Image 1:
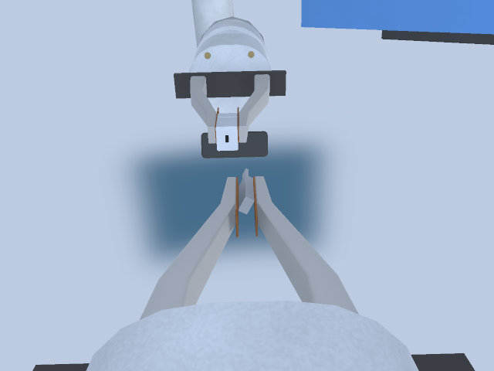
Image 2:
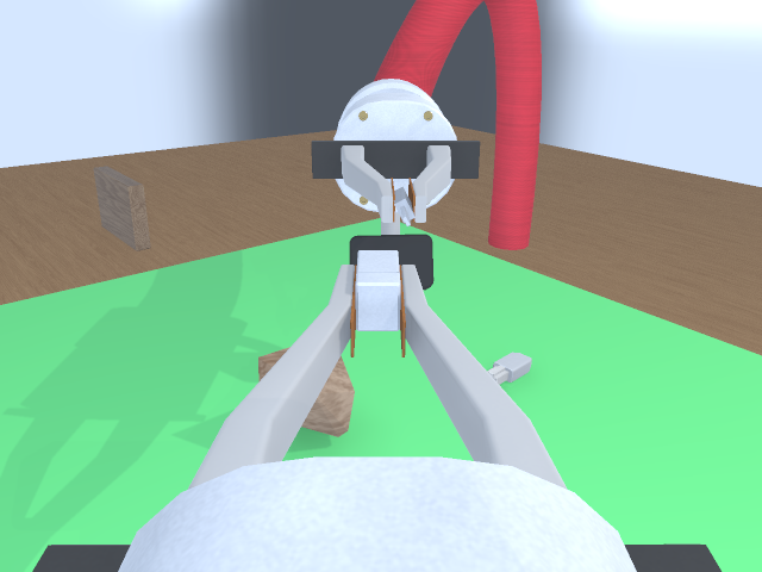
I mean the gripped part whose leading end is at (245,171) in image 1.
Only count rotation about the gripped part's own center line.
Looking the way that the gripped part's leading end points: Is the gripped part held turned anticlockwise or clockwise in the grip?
Clockwise
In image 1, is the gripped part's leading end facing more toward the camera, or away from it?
Away
